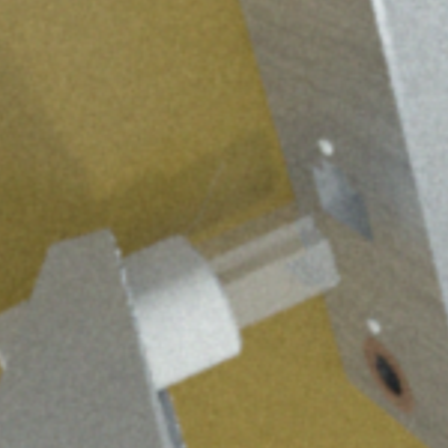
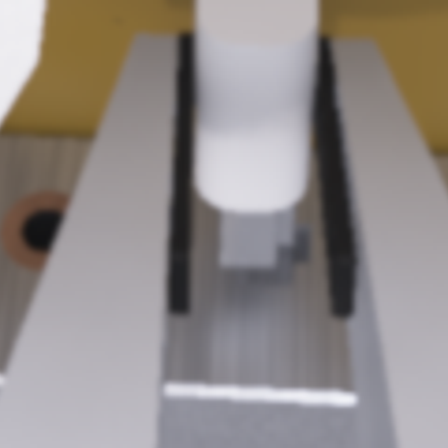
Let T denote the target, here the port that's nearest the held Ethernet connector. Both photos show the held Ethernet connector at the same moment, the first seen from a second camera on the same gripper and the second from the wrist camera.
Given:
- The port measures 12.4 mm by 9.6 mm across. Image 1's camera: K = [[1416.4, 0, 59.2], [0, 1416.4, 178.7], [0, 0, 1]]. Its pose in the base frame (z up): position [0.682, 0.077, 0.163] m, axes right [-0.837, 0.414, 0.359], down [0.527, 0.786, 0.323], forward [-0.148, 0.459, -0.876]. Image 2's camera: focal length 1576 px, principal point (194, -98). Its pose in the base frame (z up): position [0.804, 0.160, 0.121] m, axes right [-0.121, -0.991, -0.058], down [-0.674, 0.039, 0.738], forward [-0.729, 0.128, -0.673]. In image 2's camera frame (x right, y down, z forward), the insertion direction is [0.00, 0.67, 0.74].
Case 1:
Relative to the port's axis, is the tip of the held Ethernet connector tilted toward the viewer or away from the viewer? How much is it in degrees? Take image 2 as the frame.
toward, 6 deg

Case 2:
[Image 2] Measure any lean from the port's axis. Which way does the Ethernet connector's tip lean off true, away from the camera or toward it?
Toward

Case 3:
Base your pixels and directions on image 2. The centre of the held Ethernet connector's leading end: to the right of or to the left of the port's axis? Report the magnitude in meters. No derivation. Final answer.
left, 0.0024 m

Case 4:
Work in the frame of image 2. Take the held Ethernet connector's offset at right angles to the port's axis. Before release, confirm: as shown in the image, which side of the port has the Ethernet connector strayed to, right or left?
Left

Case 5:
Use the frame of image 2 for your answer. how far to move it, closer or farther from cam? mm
farther, 1.8 mm

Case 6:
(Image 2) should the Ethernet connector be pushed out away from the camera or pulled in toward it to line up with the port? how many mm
pushed out away from the camera, 1.8 mm
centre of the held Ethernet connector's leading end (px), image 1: (315, 243)
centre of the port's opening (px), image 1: (342, 203)
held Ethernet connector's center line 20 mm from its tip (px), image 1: (174, 306)
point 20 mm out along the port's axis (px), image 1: (209, 271)
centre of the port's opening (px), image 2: (265, 241)
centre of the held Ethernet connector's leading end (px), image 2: (247, 228)
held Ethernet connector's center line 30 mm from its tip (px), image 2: (254, 67)
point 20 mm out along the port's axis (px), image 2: (271, 155)
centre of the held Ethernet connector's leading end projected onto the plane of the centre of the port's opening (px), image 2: (246, 252)
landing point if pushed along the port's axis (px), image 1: (353, 223)
